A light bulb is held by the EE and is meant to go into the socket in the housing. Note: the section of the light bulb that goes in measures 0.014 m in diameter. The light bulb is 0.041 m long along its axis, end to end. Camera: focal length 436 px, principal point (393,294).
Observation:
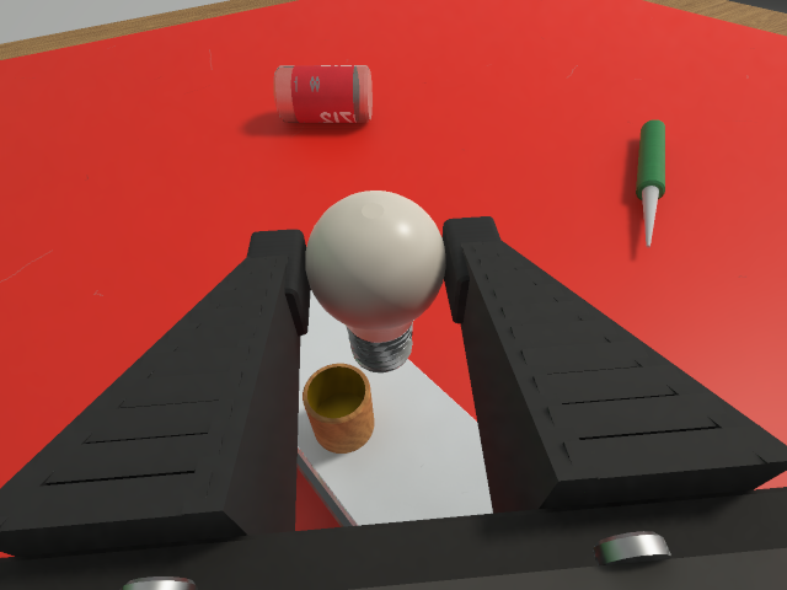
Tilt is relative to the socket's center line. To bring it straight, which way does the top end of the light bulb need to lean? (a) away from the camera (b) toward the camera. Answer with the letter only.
a
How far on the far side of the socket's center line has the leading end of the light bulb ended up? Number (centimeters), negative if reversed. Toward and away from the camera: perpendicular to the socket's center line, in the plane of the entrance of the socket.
-0.3
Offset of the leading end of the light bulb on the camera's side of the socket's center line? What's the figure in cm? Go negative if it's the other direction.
0.3
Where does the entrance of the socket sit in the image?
(336,391)
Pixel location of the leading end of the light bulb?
(381,346)
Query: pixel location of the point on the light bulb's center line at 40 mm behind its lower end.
(373,215)
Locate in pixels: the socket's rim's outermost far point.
(333,367)
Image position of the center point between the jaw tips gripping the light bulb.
(375,247)
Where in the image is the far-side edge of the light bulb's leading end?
(376,321)
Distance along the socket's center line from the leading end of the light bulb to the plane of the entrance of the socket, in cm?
2.0 cm
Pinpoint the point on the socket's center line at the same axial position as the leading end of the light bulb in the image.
(325,345)
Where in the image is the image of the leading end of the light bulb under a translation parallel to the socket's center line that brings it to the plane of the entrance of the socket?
(384,391)
